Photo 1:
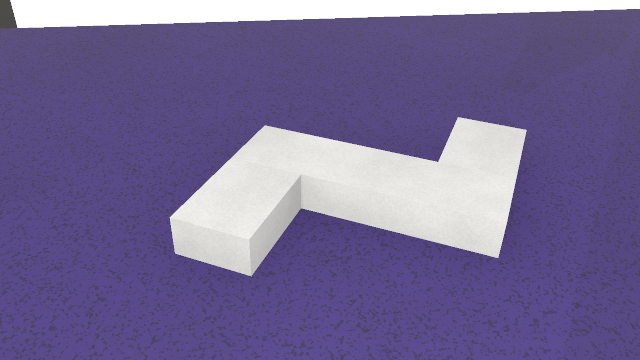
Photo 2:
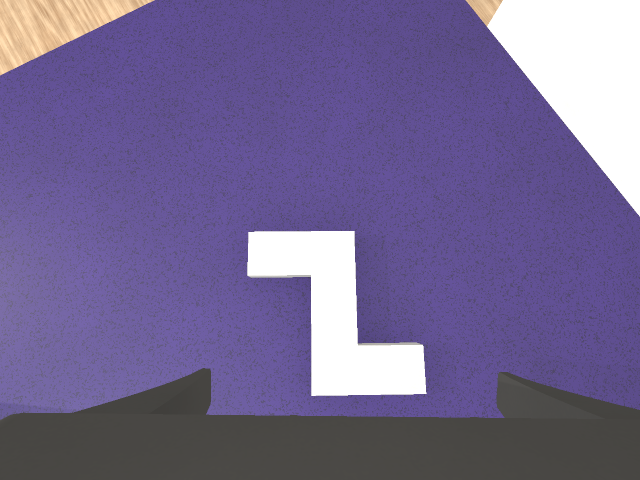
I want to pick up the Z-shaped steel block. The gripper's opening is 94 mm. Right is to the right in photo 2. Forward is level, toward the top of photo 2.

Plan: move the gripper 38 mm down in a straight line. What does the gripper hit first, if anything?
Nothing
